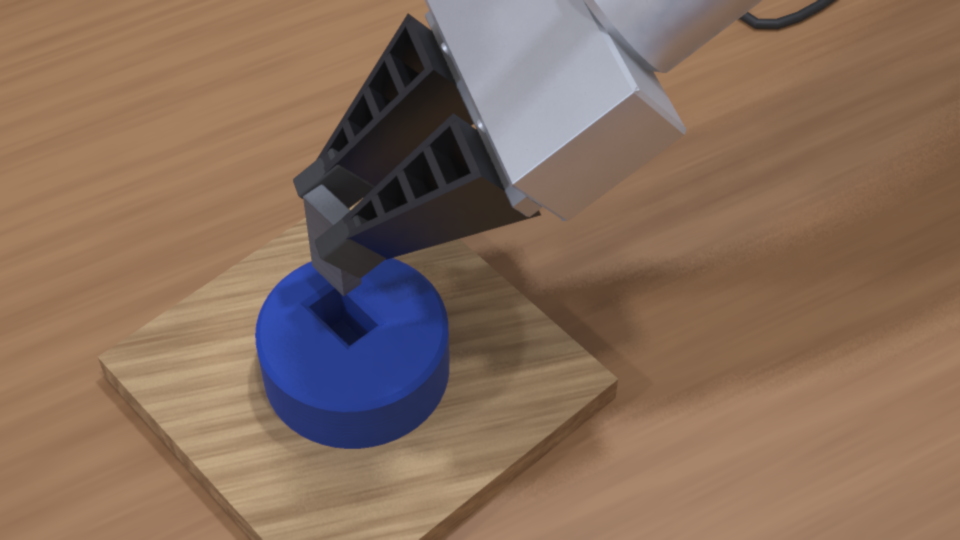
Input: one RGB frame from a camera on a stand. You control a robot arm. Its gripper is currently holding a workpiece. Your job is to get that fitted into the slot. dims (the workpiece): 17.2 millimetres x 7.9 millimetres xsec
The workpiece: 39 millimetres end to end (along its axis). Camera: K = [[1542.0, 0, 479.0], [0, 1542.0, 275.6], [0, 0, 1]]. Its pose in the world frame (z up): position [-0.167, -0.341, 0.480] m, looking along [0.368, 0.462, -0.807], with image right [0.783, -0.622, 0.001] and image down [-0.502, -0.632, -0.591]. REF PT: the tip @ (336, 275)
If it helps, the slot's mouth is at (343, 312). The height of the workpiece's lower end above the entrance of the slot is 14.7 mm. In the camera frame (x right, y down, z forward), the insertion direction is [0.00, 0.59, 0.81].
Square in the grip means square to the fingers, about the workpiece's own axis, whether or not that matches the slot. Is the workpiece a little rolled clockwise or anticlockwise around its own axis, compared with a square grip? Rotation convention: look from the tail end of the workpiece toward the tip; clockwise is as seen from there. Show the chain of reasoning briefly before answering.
Across its tip, its midline runs from (329, 281) to (344, 270)
Square in the fingers, that would run from (327, 278) to (346, 273)
So it's rolled about 23° anticlockwise
So: anticlockwise
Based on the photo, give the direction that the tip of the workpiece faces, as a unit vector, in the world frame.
[-0.01, 0.00, -1.00]
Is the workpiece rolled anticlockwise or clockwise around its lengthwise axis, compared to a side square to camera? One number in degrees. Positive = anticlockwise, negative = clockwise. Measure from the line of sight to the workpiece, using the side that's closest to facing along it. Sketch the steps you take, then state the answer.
Across its tip, its midline runs from (329, 281) to (344, 270)
Square to the camera, that would run from (326, 276) to (346, 274)
So it's rolled about 34° anticlockwise
So: 34
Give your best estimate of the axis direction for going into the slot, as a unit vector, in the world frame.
[0.00, 0.00, -1.00]
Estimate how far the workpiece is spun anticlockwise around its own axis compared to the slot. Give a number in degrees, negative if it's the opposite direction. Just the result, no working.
0
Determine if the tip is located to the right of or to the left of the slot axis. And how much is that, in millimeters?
left, 0.5 mm
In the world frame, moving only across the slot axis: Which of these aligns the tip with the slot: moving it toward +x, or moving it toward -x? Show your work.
Move to the right ≈ 0.5 mm, along [0.87, -0.50, 0.00]
Move further from the camera ≈ -5.4 mm, along [0.50, 0.87, 0.00]
x: 0.5 × 0.87 + -5.4 × 0.5 = -2.3 mm
So: -x
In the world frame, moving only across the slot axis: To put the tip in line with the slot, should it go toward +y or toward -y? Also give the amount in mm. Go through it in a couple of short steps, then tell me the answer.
Move to the right ≈ 0.5 mm, along [0.87, -0.50, 0.00]
Move further from the camera ≈ -5.4 mm, along [0.50, 0.87, 0.00]
y: 0.5 × -0.5 + -5.4 × 0.87 = -4.9 mm
So: -y, 4.9 mm
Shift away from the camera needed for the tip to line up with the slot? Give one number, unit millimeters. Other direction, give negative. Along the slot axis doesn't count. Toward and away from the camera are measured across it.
-5.4
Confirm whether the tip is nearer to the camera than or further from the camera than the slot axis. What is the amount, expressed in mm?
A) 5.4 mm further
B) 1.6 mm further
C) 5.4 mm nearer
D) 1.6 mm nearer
A
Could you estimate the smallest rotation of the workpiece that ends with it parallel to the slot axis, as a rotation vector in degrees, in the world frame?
[0, 0, 0]
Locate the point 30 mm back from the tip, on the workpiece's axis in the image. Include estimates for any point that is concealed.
(330, 221)
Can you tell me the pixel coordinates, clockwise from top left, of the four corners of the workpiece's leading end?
(314, 266), (329, 256), (359, 284), (344, 295)
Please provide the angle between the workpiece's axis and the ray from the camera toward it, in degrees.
37°
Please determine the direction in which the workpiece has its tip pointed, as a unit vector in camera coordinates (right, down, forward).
[-0.01, 0.59, 0.81]
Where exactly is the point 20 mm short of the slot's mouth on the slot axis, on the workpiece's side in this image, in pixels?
(338, 278)
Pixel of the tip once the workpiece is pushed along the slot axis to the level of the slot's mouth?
(339, 300)
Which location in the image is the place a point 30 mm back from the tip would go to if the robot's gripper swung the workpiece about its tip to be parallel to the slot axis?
(330, 221)
